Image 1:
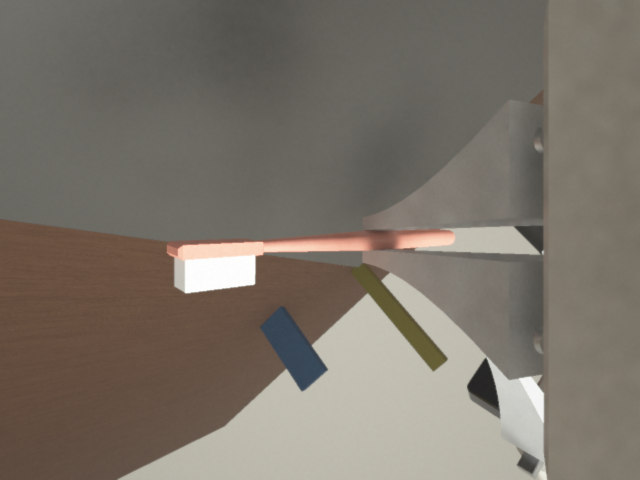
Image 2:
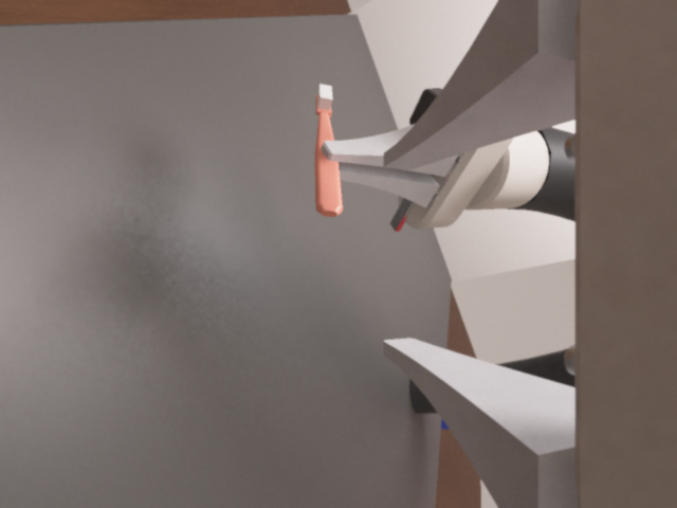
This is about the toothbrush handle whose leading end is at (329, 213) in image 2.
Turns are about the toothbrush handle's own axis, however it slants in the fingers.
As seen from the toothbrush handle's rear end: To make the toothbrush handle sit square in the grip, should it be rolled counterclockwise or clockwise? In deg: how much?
counterclockwise, 6 degrees

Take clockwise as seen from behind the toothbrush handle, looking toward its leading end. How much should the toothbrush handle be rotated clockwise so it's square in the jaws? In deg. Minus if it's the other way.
-6

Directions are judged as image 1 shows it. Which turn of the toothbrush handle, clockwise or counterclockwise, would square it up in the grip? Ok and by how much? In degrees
counterclockwise, 6 degrees

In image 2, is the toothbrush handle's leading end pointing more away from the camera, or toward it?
toward

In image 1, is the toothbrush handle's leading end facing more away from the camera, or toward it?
away

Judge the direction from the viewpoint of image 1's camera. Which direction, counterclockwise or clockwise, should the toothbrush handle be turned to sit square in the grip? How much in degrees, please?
counterclockwise, 6 degrees
